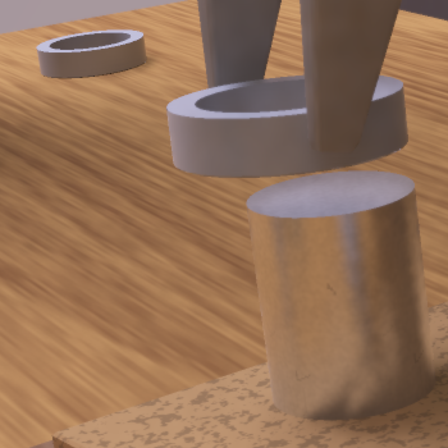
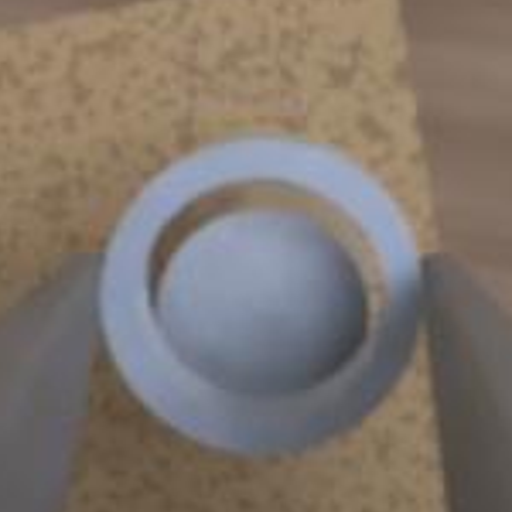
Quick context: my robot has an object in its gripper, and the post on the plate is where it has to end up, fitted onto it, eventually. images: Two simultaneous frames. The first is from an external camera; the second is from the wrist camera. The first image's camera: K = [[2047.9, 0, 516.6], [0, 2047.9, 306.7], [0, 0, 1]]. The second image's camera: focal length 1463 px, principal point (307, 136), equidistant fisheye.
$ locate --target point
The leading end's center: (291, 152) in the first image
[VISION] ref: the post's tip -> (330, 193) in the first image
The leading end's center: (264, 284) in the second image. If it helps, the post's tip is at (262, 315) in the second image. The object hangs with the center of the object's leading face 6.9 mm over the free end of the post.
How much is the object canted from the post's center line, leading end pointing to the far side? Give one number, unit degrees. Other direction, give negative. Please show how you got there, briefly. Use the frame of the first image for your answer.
Leading end at (291, 152)
10 mm back along its center line: (284, 81)
If it were straight, that would be at (282, 81)
The difference has a component of 0.7 px to the far side
At about 1.47 px/mm, that's 0.7 / 1.47 = 0.5 mm
Its tail end leans asin(0.5 / 10) = 3° that way, so its leading end points to the near side
Answer: -3

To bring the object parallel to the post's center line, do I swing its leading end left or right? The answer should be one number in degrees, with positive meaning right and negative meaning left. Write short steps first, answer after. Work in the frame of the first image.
Leading end at (291, 152)
10 mm back along its center line: (284, 81)
If it were straight, that would be at (282, 81)
The difference has a component of 1.1 px right
At about 7.3 px/mm, that's 1.1 / 7.3 = 0.2 mm
Its tail end leans asin(0.2 / 10) = 1° that way, so its leading end points left
Answer: +1
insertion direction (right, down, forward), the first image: [0.09, 0.94, 0.32]
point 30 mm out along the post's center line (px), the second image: (240, 378)
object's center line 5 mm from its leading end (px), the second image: (262, 294)
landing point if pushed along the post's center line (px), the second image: (268, 273)
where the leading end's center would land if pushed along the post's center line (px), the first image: (297, 199)

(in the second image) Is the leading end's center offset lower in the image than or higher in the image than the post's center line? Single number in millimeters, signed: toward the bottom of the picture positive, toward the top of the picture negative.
-4.7
